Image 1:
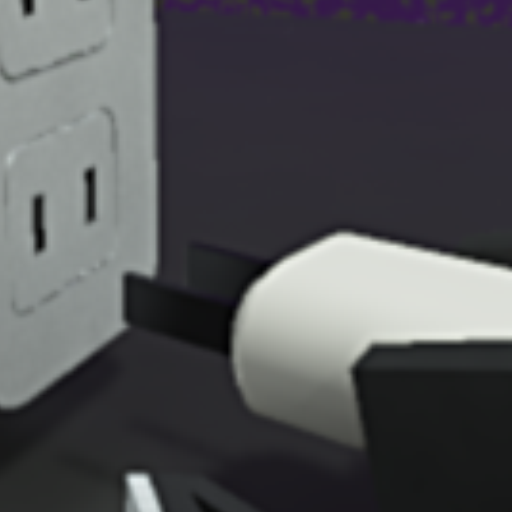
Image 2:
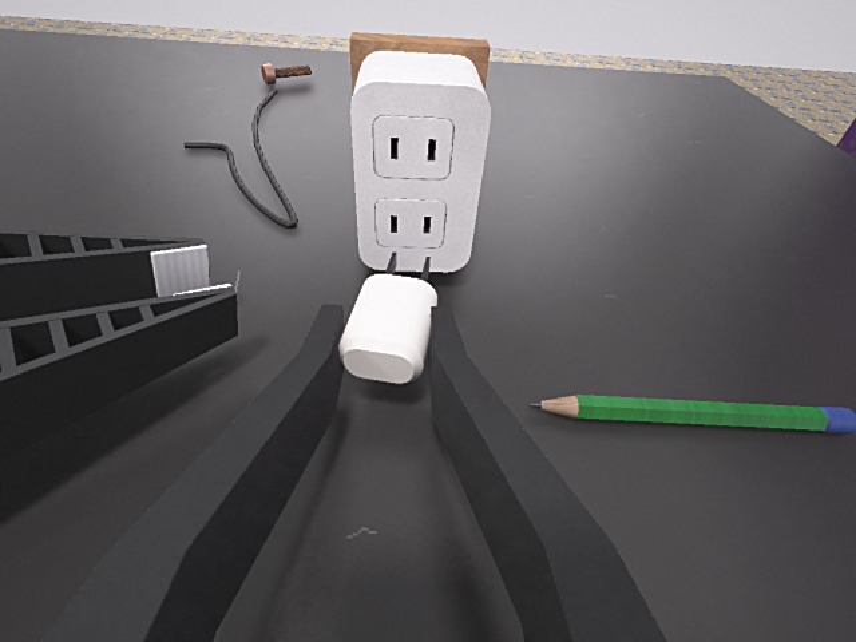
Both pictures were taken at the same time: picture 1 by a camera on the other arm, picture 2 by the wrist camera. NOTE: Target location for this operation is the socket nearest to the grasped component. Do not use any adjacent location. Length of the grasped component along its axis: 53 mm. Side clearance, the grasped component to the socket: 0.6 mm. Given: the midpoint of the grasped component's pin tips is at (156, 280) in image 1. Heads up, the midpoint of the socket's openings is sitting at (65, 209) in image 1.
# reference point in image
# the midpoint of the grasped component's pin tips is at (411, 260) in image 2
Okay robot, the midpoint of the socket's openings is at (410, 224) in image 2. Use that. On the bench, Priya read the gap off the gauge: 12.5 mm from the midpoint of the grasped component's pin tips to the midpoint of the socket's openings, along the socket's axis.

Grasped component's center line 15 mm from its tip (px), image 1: (260, 309)
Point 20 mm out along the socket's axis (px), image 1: (211, 230)
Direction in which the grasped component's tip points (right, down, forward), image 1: [-0.70, -0.21, 0.68]
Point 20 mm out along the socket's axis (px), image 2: (410, 255)
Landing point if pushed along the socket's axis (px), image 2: (411, 241)
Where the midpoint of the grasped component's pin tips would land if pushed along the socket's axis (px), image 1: (69, 265)
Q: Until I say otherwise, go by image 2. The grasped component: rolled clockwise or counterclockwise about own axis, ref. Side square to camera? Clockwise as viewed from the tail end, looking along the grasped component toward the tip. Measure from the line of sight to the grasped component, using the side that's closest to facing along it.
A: Counterclockwise
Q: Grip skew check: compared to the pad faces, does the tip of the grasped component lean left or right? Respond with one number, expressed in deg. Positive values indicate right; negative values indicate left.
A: 11
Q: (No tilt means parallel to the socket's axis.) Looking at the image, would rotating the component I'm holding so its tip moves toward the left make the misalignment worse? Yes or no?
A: No
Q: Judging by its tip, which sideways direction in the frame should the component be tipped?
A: Left
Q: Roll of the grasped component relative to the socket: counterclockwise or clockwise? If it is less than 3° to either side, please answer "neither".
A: neither
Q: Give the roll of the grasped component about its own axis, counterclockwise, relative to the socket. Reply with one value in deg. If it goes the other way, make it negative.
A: 0
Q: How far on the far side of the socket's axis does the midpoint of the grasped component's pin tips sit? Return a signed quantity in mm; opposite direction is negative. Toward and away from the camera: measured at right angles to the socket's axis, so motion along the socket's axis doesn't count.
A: 7.8
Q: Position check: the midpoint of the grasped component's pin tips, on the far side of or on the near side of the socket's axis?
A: Far side
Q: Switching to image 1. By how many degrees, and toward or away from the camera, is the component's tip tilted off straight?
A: 10 degrees, away from the camera.
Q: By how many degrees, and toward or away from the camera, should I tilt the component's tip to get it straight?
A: 10 degrees, toward the camera.
